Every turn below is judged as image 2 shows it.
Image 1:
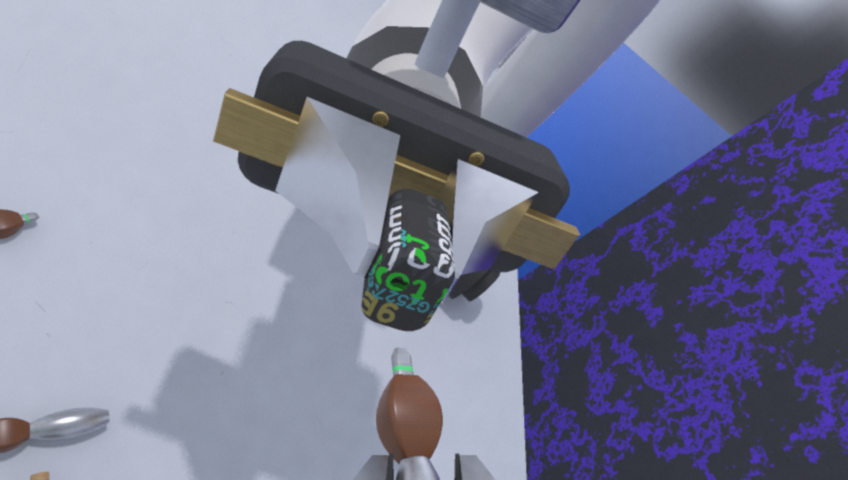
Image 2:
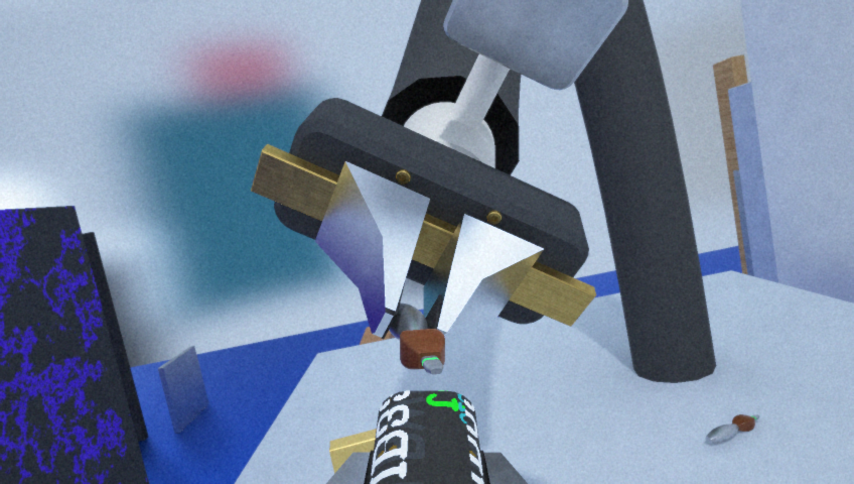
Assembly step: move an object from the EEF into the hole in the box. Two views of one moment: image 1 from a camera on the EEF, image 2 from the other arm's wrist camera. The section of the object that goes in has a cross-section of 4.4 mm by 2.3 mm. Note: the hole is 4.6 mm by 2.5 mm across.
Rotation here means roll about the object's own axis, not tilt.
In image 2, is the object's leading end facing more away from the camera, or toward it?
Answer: Toward
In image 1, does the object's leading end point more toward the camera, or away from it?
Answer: Away
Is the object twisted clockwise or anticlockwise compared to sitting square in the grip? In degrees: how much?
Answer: Anticlockwise, 24 degrees
